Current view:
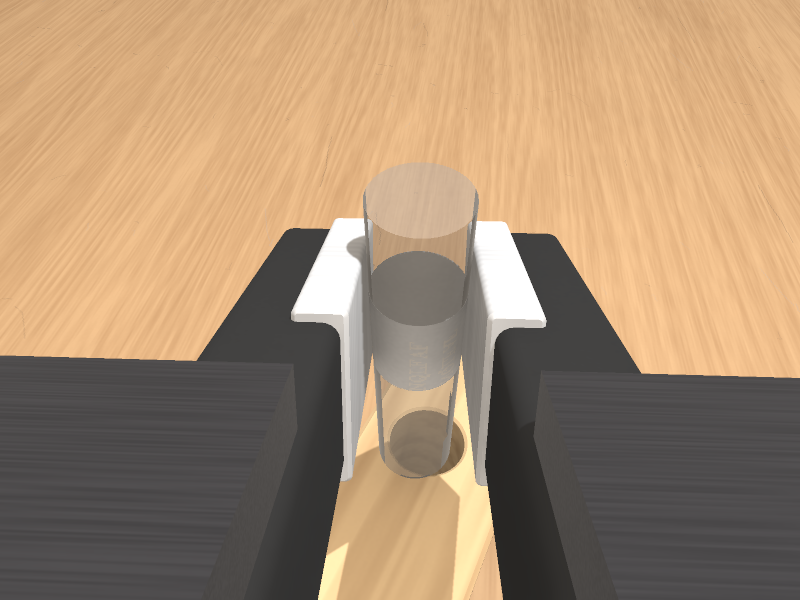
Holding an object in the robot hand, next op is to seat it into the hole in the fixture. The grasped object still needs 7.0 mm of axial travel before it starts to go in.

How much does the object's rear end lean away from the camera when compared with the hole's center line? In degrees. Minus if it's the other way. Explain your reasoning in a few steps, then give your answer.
If it were straight, the object would be seen about 32° from end-on
It's seen about 27° from end-on
Its rear end leans 32 - 27 = 5° nearer to the camera, so its bottom points further from the camera
So: -5
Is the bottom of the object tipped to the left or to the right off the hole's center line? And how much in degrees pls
right, 3°
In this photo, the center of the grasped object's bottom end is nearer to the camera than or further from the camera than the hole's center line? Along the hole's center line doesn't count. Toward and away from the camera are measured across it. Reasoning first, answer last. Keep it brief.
Bottom at (414, 447), hole at (427, 439)
Gap along the axis ≈ 7.0 mm
Pushed straight in, it lands at (412, 464)
Its miss has a component of 26.4 px nearer to the camera
Scale that way ≈ 3.95 px/mm
Offset = 26.4 / 3.95 = 6.7 mm
So: nearer
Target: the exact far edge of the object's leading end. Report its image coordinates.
(418, 419)
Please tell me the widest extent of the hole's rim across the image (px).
75 px
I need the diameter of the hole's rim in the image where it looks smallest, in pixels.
64 px
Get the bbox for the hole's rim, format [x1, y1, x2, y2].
[390, 408, 464, 473]
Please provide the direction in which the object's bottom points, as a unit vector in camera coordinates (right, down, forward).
[0.01, 0.65, 0.76]
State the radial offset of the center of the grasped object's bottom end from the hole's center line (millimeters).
7.2 mm
